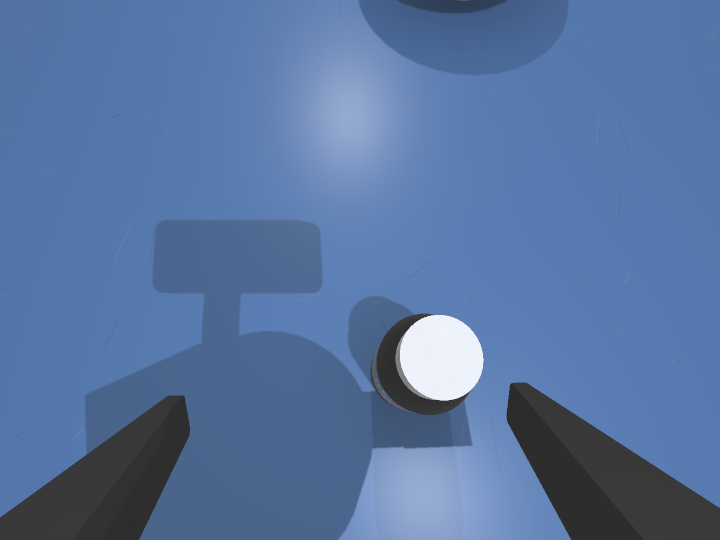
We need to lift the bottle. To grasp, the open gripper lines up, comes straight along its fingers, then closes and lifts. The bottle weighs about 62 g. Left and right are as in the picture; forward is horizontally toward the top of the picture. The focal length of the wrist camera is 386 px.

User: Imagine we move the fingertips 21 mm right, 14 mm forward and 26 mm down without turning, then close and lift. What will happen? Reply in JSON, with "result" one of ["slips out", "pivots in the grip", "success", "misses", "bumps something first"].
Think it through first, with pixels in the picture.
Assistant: Open fingertips: (272, 370) and (529, 361)
Their height above the table: 58 mm
Way in: clear.
The fingers overlap it by 28 mm from their tips.
Width at the pads: 38 mm
Once gripped, the pads press on it head-on.
Weight: about 62 g
Center of mass: (418, 366)
The pads can hold that.
Answer: {"result": "success"}
